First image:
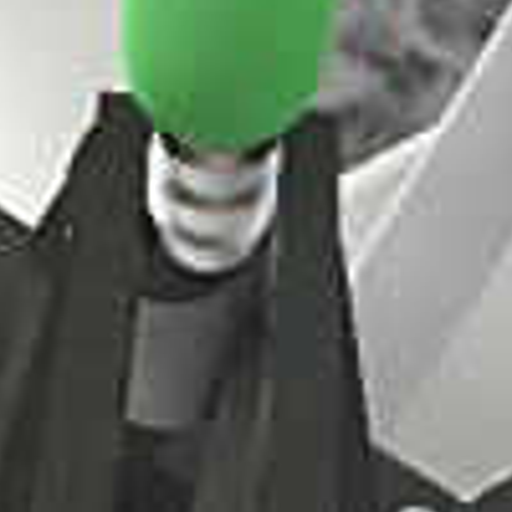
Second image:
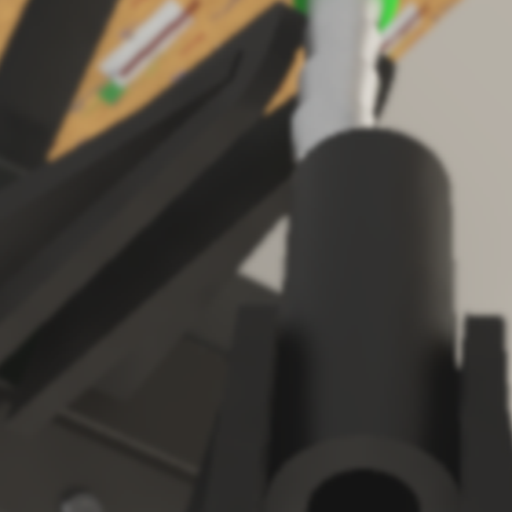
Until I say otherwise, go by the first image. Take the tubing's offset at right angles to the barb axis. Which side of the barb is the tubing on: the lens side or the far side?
the far side
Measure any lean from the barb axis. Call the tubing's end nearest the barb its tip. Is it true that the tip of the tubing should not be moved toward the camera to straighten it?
Yes
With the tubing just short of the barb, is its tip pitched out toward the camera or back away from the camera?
Out toward the camera
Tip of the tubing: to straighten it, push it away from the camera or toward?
Away
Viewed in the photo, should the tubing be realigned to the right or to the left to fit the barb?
Right
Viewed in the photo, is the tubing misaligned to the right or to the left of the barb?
Left
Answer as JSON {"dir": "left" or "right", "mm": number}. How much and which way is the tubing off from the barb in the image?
{"dir": "left", "mm": 2.0}
